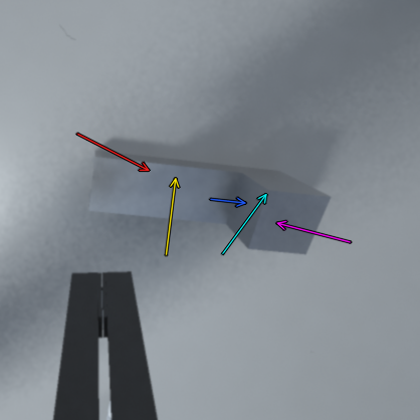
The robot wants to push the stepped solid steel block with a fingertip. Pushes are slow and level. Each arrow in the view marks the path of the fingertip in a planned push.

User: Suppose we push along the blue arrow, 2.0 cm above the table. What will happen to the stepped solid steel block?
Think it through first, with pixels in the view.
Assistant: The push goes from [210, 199] to [244, 202].
In the view, it goes mostly right.
The center of mass is at [212, 196]. Projected to the push's height, it's at [215, 199].
The push's line passes through the center of mass.
Pushing right, through the center of mass, slides it with almost no turn.
Answer: It slides along with almost no turn.
